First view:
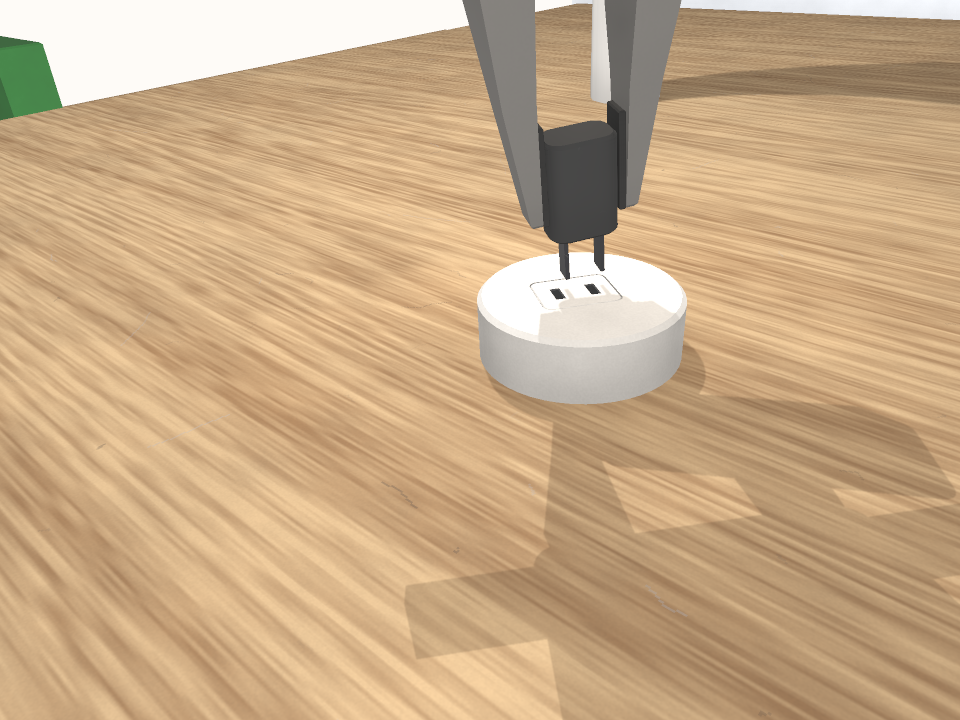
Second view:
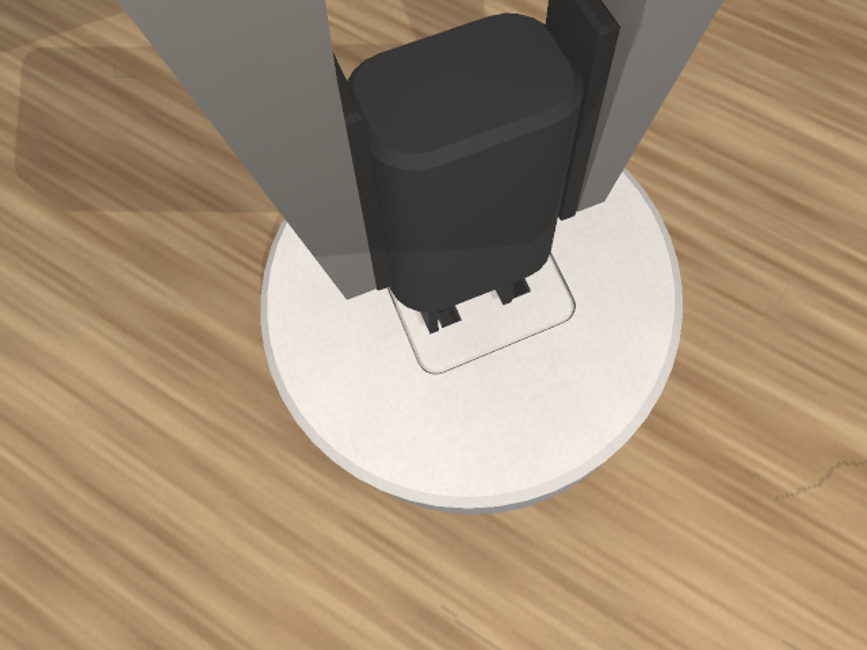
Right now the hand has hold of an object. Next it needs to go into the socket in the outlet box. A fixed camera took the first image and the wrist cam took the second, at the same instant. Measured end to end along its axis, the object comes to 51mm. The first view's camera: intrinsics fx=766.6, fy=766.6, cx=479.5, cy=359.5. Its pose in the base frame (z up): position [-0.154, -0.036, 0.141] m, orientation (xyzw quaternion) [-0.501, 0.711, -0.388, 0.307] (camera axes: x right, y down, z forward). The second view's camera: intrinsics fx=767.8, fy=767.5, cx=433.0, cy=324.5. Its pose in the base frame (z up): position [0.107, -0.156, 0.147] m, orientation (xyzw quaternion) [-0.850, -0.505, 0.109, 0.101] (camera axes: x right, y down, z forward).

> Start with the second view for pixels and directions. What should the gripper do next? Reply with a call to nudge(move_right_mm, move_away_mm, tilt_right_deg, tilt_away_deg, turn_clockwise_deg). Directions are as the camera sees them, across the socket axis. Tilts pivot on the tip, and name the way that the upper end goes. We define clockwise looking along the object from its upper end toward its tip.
nudge(2.6, 4.2, -4, -8, 1)
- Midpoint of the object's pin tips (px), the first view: (582, 271)
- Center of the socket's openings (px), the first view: (575, 291)
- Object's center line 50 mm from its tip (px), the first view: (576, 134)
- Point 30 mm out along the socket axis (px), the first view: (576, 209)
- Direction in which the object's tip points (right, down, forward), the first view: [0.12, 0.77, 0.62]
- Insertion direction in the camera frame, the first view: [0.05, 0.86, 0.51]
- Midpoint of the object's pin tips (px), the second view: (463, 302)
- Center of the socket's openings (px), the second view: (477, 288)
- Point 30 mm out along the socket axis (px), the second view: (470, 214)
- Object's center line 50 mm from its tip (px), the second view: (463, 84)
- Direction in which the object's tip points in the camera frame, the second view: [0.03, 0.42, 0.91]
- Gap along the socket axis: 5.6 mm
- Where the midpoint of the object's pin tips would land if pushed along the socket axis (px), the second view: (464, 313)
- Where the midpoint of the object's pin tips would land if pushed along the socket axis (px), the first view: (582, 286)
